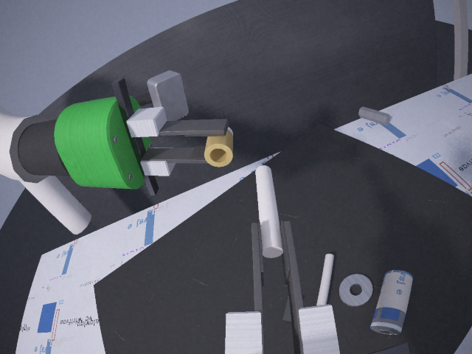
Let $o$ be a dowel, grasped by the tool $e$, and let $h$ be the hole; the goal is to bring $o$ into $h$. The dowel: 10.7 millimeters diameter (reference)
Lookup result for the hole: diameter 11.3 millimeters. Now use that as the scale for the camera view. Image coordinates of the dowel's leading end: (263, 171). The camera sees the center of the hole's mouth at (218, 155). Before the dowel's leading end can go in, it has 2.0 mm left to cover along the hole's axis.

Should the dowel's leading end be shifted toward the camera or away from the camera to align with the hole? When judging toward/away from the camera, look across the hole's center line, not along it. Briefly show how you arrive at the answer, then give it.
Tip at (263, 171), hole at (218, 155)
Gap along the axis ≈ 2.0 mm
Pushed straight in, it lands at (263, 169)
Its miss has a component of 15.1 px away from the camera
Scale that way ≈ 1.2 px/mm
Offset = 15.1 / 1.2 = 12.6 mm
Final answer: Toward
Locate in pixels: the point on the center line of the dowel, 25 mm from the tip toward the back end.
(266, 197)
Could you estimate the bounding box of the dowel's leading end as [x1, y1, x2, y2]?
[255, 165, 271, 177]
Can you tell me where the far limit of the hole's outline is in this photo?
(219, 162)
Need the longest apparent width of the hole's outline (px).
17 px
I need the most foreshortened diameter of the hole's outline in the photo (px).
14 px
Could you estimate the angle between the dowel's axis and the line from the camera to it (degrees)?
39°
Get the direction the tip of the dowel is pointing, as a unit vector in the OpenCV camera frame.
[0.01, -0.66, 0.75]
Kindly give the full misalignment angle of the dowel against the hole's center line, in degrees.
0°
